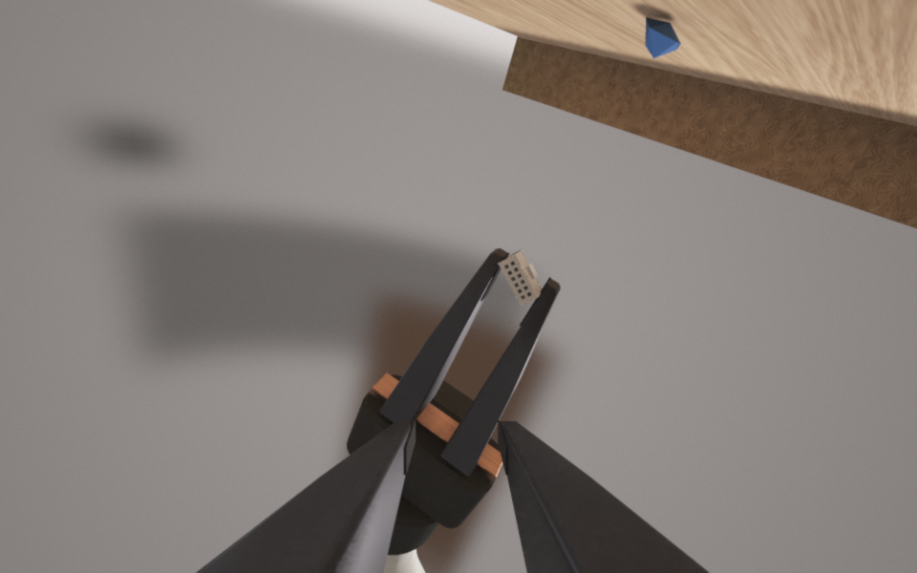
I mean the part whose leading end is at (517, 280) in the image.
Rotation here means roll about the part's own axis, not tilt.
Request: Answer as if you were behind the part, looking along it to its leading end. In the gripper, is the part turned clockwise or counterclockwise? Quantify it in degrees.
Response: counterclockwise, 31°
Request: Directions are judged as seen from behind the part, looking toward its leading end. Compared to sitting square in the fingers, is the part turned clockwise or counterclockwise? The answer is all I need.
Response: counterclockwise
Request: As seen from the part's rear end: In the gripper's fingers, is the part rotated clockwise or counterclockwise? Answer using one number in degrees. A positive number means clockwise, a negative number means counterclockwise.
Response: -31
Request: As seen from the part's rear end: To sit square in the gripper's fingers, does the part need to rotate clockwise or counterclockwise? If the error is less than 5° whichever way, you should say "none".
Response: clockwise
